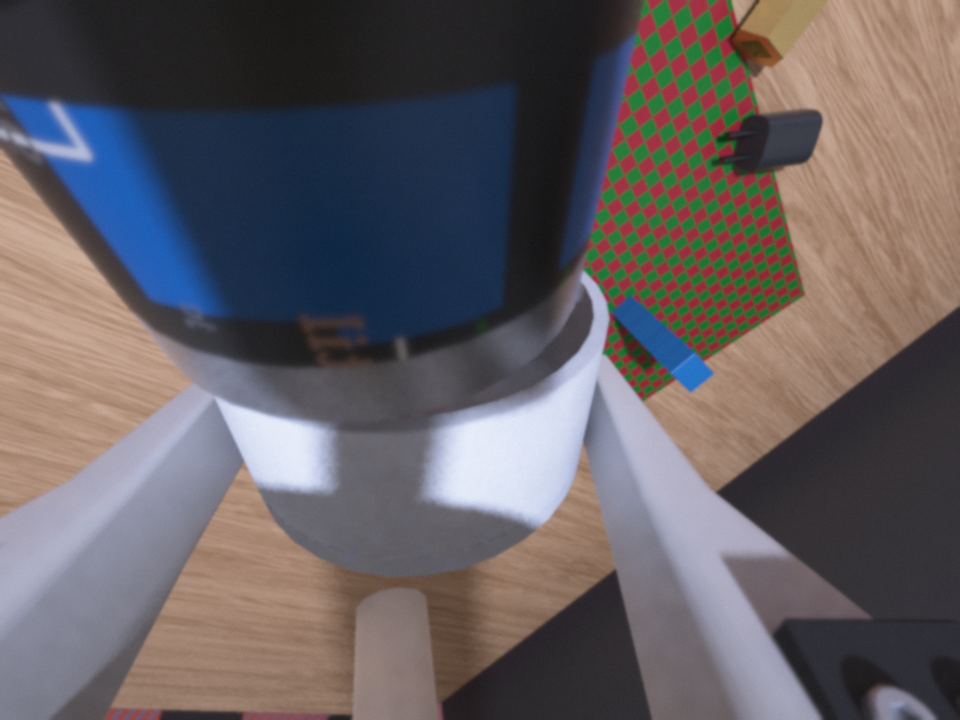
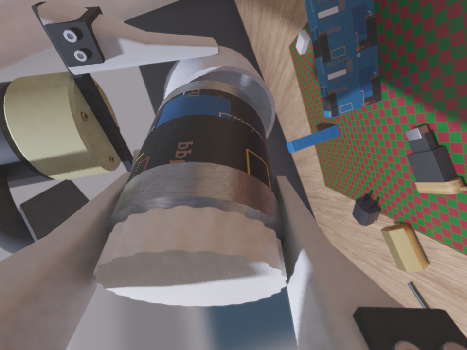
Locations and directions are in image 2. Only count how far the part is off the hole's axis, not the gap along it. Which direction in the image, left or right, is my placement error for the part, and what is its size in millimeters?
Left, 7.8 mm

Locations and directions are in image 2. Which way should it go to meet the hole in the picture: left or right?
Right

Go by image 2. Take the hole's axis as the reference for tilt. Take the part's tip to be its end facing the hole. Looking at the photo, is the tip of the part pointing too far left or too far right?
It's pointing too far right.

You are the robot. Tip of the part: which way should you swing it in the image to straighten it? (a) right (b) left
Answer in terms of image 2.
b

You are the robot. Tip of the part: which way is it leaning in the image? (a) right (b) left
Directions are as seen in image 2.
a

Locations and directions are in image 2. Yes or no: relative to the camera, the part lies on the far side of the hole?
No

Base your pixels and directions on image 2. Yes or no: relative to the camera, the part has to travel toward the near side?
No
